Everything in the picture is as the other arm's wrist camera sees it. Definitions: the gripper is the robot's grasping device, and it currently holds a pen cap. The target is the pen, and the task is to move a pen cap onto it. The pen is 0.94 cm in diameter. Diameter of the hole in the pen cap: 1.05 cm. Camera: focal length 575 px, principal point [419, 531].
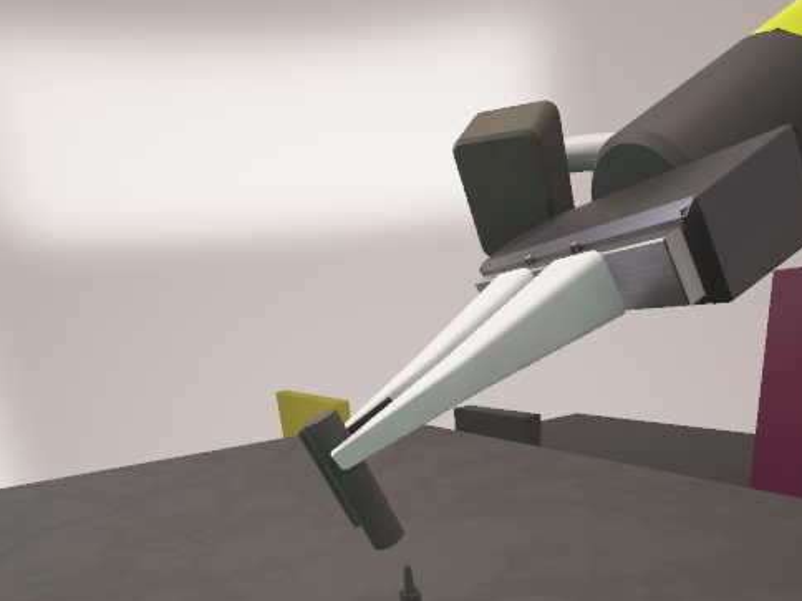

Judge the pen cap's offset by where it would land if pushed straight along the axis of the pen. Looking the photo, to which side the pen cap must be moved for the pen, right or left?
Right

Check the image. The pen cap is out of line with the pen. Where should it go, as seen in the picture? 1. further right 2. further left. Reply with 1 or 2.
1

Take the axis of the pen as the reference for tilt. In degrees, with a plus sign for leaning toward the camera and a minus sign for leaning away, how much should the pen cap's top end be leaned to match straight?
-5°

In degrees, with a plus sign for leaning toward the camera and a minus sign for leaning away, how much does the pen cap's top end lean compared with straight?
+5°

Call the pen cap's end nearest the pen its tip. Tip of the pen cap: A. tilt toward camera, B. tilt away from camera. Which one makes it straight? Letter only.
A

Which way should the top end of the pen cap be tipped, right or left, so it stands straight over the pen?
It should be tipped right.
